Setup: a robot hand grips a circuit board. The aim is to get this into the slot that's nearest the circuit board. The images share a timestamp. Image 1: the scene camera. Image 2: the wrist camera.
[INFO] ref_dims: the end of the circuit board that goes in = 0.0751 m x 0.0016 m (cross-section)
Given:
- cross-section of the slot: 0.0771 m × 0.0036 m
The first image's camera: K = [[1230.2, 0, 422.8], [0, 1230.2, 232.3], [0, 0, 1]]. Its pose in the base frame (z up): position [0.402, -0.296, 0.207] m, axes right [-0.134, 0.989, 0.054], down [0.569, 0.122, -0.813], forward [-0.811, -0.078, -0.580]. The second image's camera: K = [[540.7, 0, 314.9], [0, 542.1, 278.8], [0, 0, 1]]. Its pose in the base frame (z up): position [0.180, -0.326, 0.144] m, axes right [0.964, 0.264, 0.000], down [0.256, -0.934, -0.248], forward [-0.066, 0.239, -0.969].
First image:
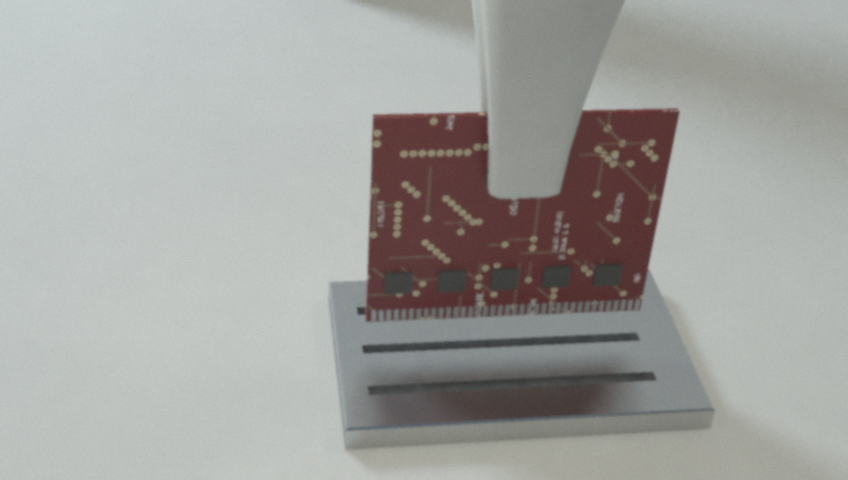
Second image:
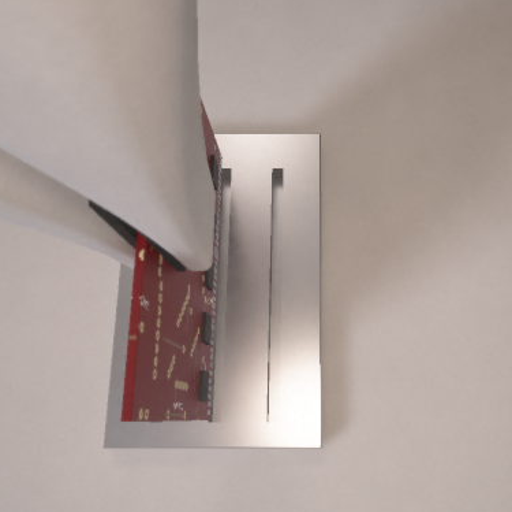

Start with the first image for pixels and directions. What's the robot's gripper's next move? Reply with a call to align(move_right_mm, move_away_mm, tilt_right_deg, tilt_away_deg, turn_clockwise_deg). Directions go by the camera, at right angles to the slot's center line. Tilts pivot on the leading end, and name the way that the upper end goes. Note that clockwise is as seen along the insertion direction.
align(0.4, -0.2, 0, 0, 0)
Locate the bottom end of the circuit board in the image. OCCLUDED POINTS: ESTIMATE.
(504, 314)
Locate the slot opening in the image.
(502, 342)
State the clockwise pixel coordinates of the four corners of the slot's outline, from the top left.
(361, 345), (636, 332), (640, 340), (363, 353)
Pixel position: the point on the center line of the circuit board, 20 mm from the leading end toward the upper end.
(511, 255)
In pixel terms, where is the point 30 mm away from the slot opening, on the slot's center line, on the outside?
(513, 254)
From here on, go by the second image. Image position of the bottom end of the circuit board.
(213, 280)
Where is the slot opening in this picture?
(220, 287)
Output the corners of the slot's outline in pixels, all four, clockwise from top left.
(220, 168), (231, 168), (221, 422), (208, 422)
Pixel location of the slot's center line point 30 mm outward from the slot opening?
(199, 258)
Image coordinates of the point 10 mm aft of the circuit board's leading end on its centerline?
(206, 271)
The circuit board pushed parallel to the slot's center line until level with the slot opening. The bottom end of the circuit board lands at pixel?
(219, 288)
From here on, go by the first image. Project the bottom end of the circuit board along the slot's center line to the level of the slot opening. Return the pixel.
(501, 342)
